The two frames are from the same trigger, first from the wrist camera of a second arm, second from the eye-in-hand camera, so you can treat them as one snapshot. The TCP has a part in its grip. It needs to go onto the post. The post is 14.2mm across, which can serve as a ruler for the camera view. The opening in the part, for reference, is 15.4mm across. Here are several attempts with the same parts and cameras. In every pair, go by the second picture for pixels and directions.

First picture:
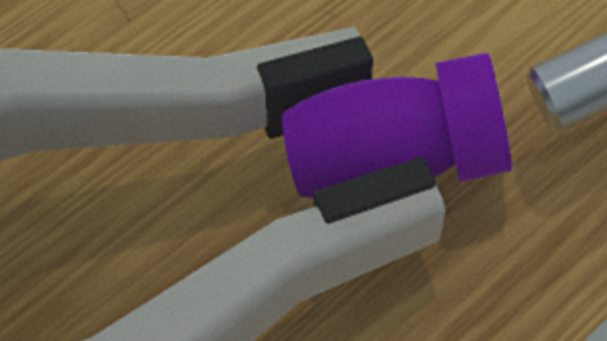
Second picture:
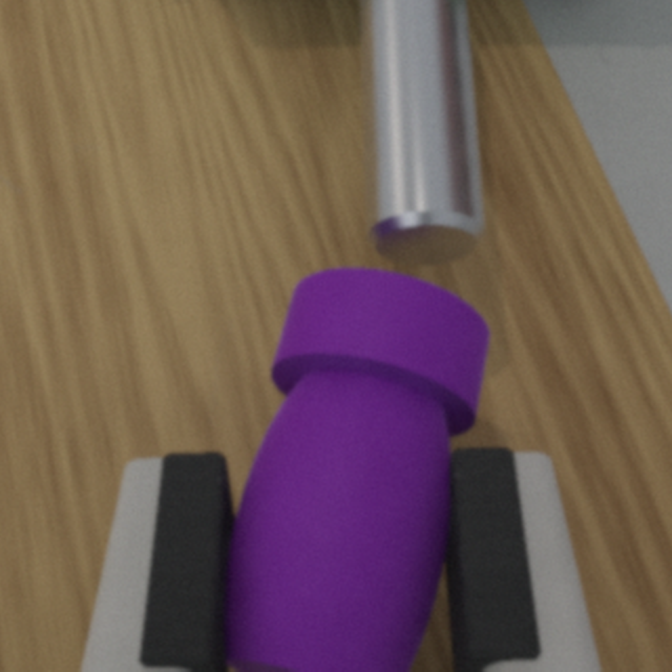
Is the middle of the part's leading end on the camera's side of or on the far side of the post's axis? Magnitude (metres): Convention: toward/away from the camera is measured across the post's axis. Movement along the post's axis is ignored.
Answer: 0.0038 m to the far side

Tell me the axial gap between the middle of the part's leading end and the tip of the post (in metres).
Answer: 0.0070

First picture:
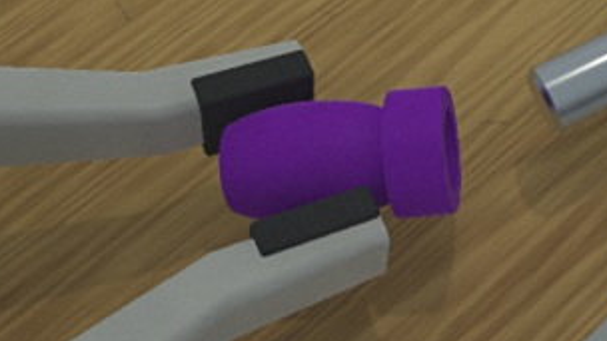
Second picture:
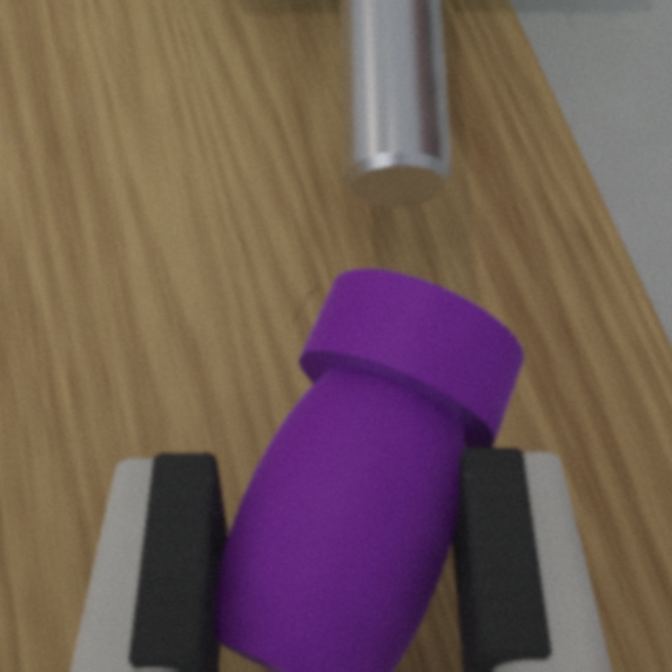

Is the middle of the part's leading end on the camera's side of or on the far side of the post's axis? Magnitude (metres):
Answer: 0.0033 m to the camera's side

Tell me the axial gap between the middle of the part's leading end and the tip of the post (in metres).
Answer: 0.0192

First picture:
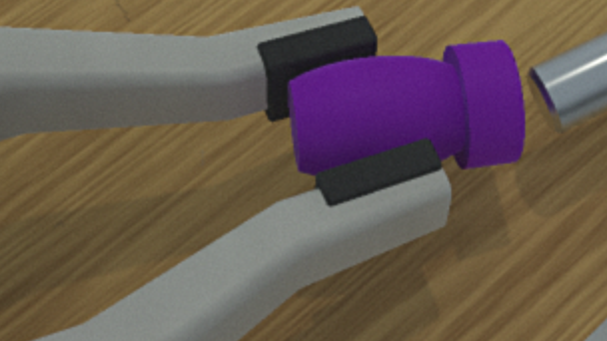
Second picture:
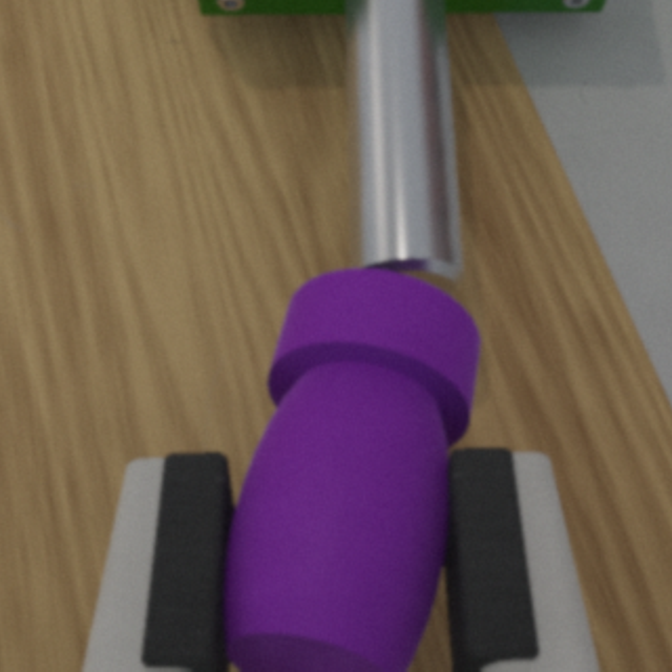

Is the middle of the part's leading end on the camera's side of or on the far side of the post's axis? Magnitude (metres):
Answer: 0.0005 m to the camera's side

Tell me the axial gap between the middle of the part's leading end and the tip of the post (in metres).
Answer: 0.0052
